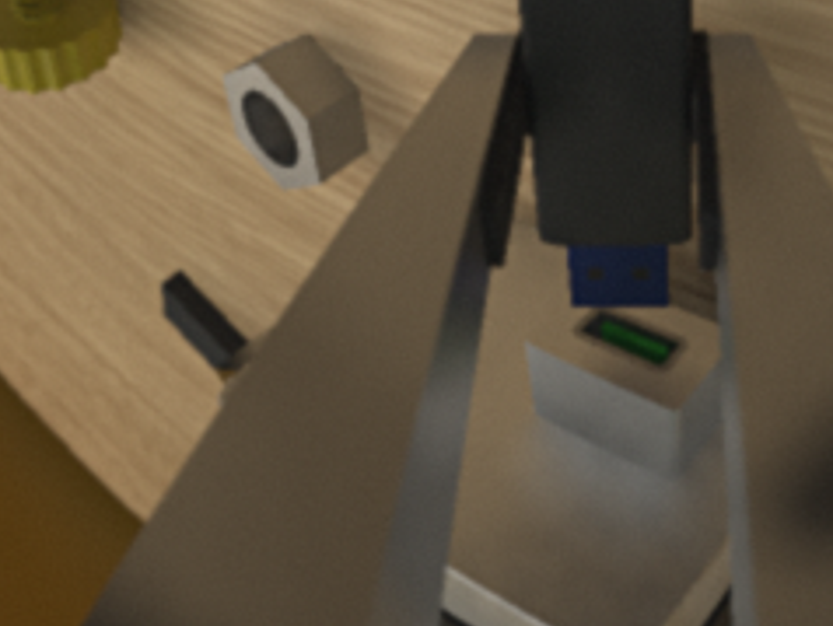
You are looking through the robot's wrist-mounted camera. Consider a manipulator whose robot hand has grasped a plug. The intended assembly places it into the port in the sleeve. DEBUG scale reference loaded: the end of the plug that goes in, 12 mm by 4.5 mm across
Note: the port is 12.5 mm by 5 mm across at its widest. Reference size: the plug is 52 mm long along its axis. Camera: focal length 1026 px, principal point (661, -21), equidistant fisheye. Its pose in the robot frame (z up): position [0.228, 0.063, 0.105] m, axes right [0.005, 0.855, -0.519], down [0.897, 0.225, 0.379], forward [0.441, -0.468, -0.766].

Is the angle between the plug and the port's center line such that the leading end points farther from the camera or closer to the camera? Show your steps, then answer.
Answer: Leading end at (620, 297)
30 mm back along its center line: (611, 86)
If it were straight, that would be at (612, 94)
The difference has a component of 8.2 px farther from the camera
At about 4.96 px/mm, that's 8.2 / 4.96 = 1.7 mm
Its tail end leans asin(1.7 / 30) = 3° that way, so its leading end points closer to the camera
=> Closer

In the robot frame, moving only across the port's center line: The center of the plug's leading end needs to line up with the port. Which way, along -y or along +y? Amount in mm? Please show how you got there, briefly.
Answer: Move right ≈ 1.0 mm, along [0.00, 0.83, -0.56]
Move farther from the camera ≈ 1.8 mm, along [0.00, -0.56, -0.83]
y: 1.0 × 0.83 + 1.8 × -0.56 = -0.2 mm
=> 0.2 mm -y

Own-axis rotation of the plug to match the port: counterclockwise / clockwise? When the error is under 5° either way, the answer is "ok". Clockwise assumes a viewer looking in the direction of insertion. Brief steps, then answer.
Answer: Across its leading end, its midline runs from (572, 297) to (669, 297)
Matched to the port, that would run from (580, 281) to (662, 313)
So it's rolled about 31° counterclockwise
=> Clockwise

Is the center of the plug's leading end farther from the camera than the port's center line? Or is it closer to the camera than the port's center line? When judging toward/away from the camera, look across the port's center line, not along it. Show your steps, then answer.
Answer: Leading end at (620, 297), port at (630, 337)
Gap along the axis ≈ 9.2 mm
Pushed straight in, it lands at (622, 347)
Its miss has a component of 9.7 px closer to the camera
Scale that way ≈ 5.48 px/mm
Offset = 9.7 / 5.48 = 1.8 mm
=> Closer

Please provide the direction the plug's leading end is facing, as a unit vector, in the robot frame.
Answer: [1.00, 0.04, 0.04]

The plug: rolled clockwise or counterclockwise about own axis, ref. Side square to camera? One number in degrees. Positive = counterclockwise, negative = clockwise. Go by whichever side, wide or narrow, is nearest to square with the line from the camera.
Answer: -4

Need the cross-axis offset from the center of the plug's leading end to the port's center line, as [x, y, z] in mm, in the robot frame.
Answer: [0.0, -0.2, -2.0]

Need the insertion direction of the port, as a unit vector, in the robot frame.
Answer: [1.00, 0.00, 0.00]

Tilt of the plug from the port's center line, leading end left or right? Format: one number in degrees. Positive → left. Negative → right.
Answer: 0

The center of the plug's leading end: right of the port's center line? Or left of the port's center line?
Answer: Left
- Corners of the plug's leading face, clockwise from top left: (573, 285), (669, 285), (669, 308), (570, 309)
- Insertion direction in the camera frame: [0.01, 0.90, 0.44]
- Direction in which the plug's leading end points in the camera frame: [0.01, 0.92, 0.39]
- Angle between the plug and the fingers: 95°
